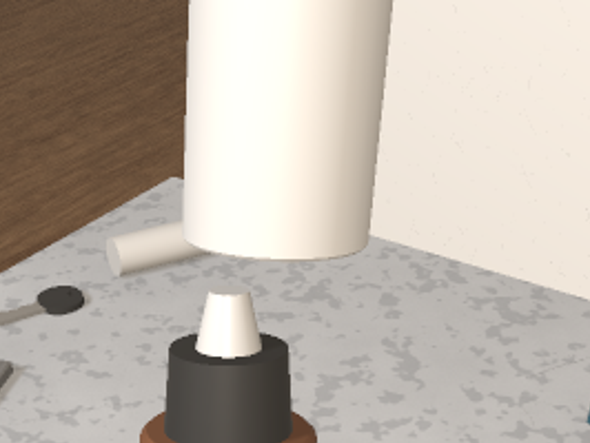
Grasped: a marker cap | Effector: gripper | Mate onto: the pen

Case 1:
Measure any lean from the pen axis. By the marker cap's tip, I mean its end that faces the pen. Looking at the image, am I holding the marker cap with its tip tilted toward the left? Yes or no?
Yes
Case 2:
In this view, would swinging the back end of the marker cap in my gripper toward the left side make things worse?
No
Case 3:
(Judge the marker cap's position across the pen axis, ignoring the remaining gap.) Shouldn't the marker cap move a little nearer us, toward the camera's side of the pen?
No
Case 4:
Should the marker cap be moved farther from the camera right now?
Yes
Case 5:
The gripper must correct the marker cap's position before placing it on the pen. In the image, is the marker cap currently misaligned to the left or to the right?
To the right
